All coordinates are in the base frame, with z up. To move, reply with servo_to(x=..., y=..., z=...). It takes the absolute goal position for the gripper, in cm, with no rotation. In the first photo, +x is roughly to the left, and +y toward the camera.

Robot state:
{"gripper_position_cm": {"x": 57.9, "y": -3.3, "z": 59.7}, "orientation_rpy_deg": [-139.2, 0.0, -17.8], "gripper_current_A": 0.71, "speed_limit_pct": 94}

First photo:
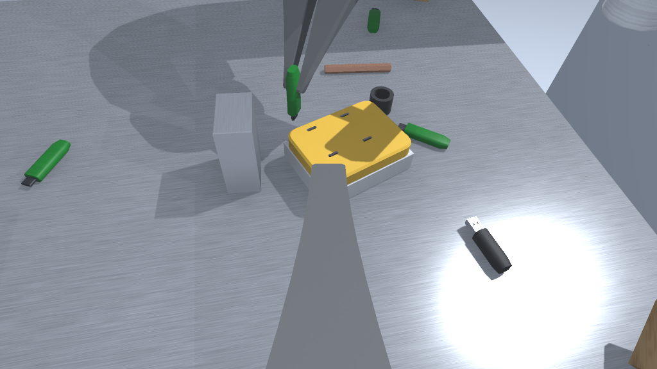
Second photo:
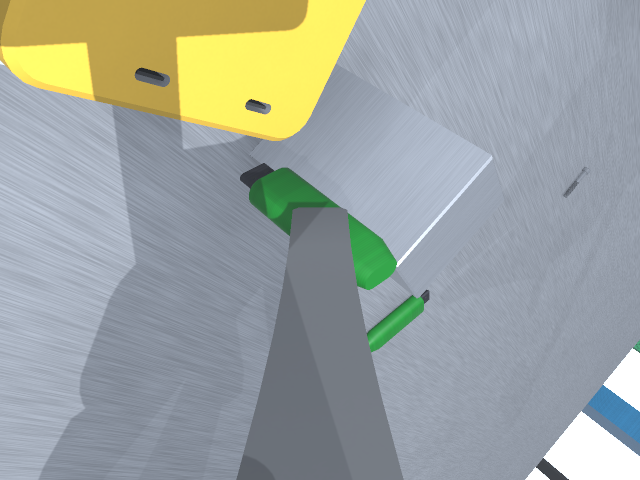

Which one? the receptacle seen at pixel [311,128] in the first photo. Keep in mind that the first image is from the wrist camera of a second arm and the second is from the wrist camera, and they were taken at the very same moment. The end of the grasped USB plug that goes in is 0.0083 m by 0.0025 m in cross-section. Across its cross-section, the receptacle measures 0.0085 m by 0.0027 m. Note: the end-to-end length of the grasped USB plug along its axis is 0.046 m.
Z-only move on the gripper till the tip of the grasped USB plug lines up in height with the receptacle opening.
servo_to(x=57.9, y=-3.3, z=59.6)
